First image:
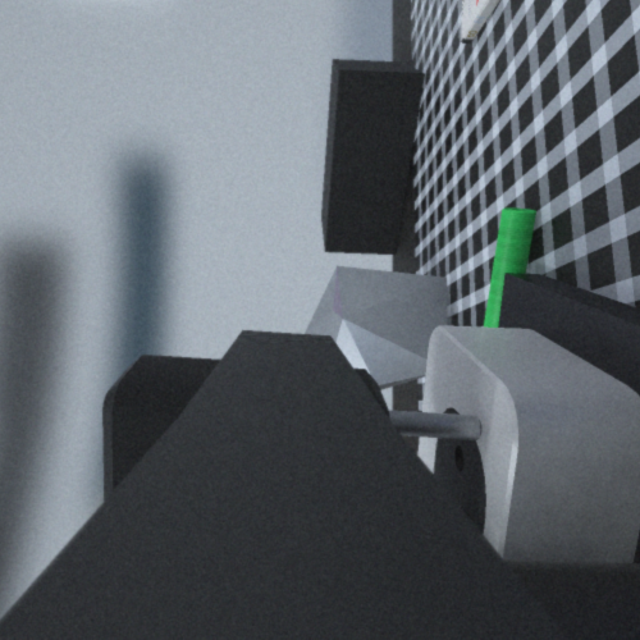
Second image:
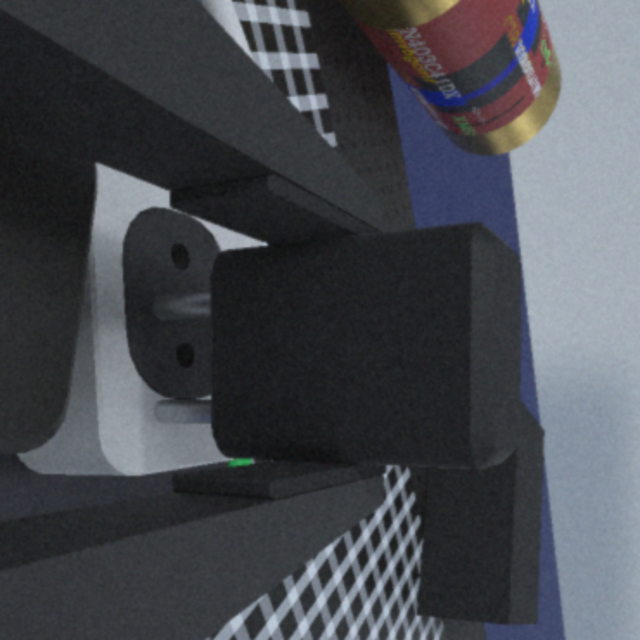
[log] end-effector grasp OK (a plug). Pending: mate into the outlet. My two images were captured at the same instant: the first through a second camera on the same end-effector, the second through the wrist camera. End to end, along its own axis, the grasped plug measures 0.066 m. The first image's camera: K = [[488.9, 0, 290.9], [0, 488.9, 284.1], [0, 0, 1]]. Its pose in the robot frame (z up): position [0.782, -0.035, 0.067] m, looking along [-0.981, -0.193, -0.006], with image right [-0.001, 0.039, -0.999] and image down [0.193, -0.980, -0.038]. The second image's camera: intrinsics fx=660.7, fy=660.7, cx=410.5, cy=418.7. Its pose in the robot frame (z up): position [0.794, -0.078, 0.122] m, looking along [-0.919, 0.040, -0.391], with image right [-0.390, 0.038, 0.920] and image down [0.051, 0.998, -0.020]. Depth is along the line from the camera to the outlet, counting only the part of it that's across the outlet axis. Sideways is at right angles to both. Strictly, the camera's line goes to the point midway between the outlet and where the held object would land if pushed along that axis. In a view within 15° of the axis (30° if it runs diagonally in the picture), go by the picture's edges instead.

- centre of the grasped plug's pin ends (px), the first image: (470, 474)
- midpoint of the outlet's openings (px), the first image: (454, 500)
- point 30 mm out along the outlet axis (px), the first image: (308, 495)
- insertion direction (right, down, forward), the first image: [1.00, 0.04, 0.01]
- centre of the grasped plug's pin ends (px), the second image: (160, 359)
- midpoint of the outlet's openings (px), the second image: (183, 306)
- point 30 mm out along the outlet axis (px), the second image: (316, 291)
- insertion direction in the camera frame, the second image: [-0.92, 0.02, 0.39]
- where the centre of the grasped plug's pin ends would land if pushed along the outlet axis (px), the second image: (158, 360)
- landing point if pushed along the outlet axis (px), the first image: (473, 474)
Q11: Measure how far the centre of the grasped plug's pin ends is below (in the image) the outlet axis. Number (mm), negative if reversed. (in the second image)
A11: 10
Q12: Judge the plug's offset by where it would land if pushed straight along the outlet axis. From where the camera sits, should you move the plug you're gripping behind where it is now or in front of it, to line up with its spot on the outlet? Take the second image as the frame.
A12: Behind
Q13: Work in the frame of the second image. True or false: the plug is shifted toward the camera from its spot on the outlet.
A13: True
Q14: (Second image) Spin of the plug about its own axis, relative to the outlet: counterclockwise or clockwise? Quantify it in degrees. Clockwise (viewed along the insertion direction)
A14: clockwise, 1.6°
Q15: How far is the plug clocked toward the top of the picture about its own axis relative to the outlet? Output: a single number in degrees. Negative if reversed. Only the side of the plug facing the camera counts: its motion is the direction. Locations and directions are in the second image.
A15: 1.6
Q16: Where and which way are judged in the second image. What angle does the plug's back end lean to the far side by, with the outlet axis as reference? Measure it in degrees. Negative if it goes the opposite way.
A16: -0.4
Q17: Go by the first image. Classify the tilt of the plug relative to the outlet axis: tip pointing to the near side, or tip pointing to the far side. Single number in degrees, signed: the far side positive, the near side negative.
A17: 1.1
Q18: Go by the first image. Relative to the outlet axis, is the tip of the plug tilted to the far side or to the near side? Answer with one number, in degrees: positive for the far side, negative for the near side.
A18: 1.1
